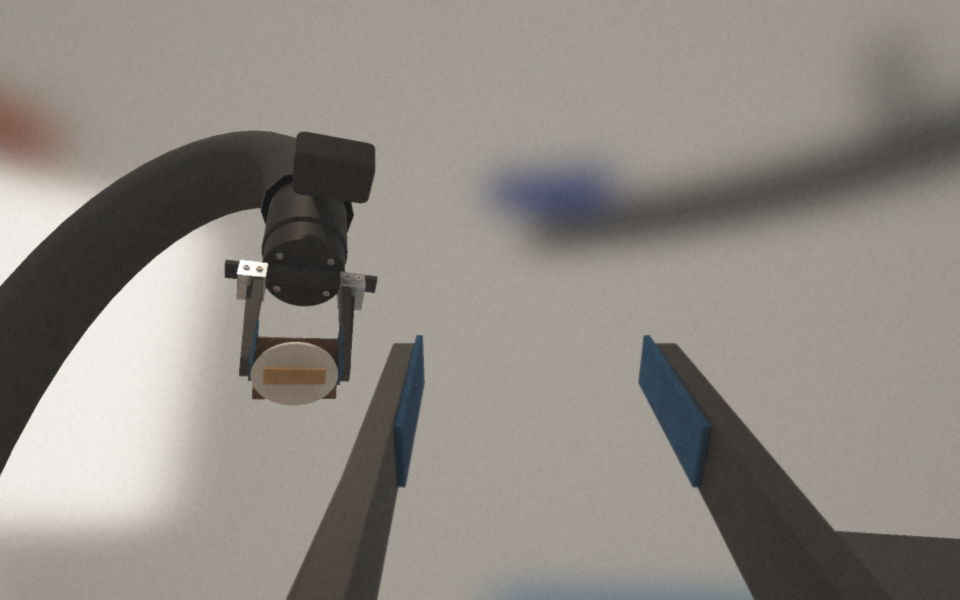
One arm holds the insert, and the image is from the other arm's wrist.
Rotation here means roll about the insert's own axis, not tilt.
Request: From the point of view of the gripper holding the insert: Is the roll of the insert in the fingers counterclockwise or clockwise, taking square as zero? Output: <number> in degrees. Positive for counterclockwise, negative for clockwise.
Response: -2.8
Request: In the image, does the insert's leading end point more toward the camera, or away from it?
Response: Toward
